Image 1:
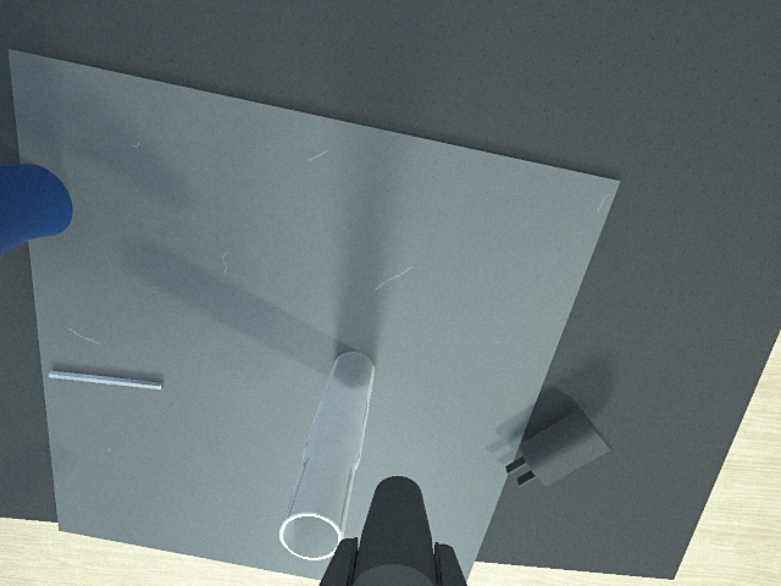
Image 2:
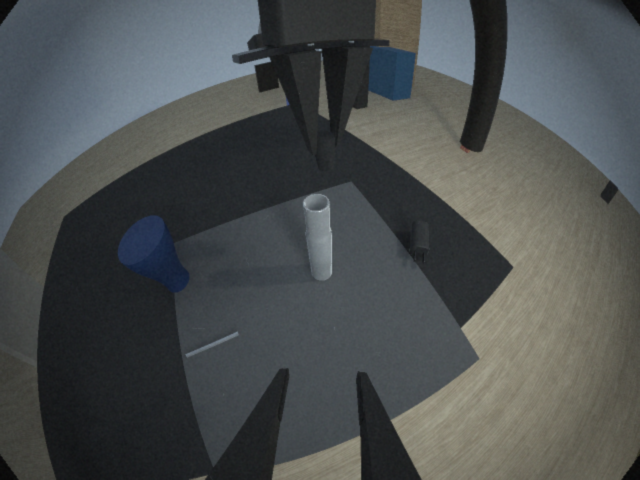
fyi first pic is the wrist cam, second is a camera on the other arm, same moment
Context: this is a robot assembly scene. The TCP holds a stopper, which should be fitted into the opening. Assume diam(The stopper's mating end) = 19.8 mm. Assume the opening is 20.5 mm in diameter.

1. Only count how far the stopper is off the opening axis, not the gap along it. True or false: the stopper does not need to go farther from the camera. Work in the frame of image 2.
True

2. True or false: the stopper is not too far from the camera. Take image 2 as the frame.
False

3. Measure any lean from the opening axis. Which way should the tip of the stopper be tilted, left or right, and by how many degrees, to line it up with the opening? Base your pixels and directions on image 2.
Left, 3 degrees

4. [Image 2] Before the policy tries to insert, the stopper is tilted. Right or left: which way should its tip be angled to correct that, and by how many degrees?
Left, 3 degrees

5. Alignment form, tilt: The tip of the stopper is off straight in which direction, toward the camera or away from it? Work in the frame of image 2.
The tip is off straight by 4° toward the camera.

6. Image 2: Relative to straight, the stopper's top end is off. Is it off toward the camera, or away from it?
away

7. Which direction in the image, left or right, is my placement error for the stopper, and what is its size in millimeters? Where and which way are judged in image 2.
Right, 11 mm

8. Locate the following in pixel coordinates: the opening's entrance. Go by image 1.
(310, 537)

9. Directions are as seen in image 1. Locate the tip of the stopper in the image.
(398, 496)

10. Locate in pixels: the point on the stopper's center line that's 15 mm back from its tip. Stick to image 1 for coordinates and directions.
(396, 535)

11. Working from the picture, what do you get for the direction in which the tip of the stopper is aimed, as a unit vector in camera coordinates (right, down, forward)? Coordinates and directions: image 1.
[0.05, -0.25, 0.97]

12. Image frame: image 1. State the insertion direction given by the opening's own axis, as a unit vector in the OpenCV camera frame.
[0.05, -0.33, 0.94]

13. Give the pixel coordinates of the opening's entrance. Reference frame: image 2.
(316, 202)

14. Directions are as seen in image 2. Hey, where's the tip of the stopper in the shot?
(326, 167)

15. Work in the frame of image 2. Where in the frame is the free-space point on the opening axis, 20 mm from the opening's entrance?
(314, 184)

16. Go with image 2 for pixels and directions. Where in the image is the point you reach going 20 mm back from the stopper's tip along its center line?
(324, 149)

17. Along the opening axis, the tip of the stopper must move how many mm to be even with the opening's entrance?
8 mm

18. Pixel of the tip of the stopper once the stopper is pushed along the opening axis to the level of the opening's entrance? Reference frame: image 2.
(326, 173)

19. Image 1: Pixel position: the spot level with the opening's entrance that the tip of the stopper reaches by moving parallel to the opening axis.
(398, 477)

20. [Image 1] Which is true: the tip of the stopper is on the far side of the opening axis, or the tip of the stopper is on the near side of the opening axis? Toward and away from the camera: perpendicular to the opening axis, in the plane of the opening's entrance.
near side
